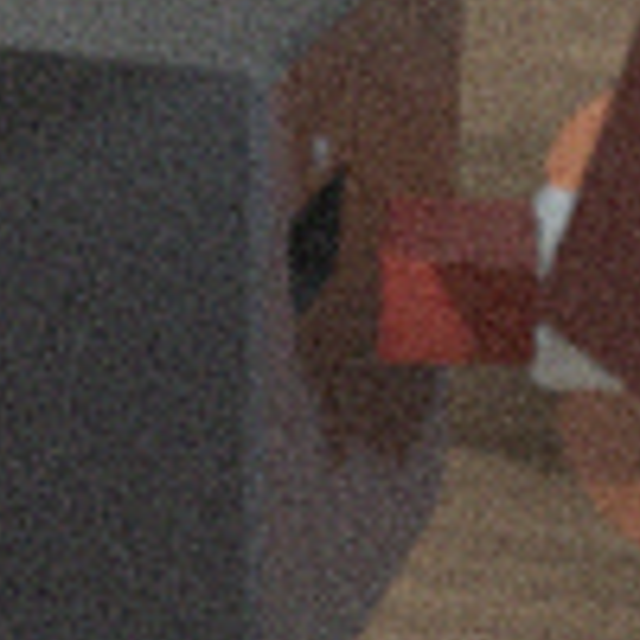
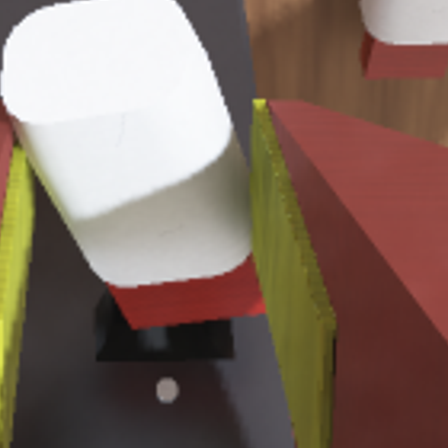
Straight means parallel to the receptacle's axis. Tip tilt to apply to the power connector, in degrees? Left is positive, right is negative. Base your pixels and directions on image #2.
+15°
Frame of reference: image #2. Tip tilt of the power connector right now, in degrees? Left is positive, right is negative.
-15°
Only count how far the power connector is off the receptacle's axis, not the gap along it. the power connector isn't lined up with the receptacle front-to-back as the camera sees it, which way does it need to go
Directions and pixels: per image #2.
forward, toward the camera
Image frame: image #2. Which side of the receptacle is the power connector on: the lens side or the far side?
the far side
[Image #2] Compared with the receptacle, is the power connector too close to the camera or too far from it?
Too far
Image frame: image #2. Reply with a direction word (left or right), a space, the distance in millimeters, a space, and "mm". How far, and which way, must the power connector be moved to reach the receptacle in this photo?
left 3.1 mm
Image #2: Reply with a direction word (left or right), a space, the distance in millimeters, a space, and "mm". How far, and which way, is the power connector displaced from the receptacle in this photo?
right 3.1 mm
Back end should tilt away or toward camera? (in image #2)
away
